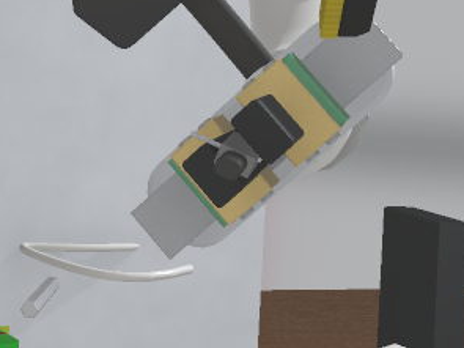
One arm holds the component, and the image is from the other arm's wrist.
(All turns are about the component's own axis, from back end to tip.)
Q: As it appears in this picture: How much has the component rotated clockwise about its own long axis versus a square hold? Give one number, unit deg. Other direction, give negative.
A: -25

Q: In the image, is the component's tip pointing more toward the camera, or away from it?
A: Toward

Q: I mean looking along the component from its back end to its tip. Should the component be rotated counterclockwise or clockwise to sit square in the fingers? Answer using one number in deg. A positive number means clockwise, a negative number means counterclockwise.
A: -25
